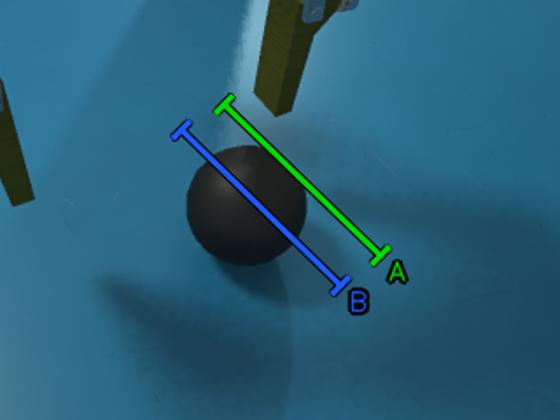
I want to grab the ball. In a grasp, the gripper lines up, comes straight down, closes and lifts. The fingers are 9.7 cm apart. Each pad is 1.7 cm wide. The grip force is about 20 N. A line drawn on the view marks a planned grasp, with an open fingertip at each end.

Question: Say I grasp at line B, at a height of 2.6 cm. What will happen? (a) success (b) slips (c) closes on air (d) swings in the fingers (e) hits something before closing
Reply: a
